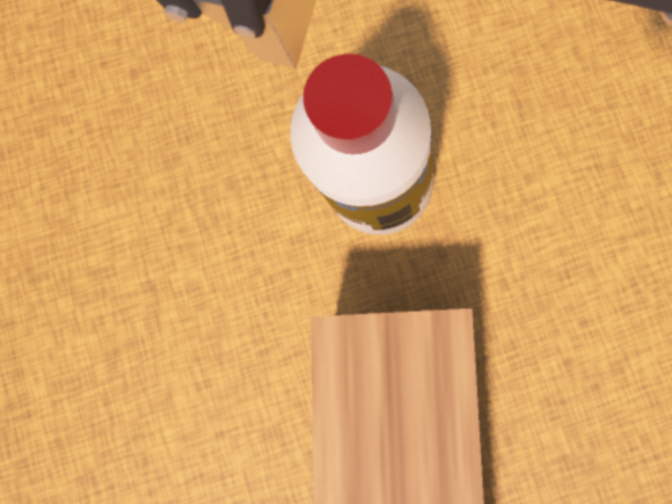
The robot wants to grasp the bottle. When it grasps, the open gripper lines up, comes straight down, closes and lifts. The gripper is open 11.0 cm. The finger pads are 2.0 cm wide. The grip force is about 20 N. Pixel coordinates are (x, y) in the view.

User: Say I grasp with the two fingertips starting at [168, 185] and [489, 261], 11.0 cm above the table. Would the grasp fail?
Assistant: Yes.
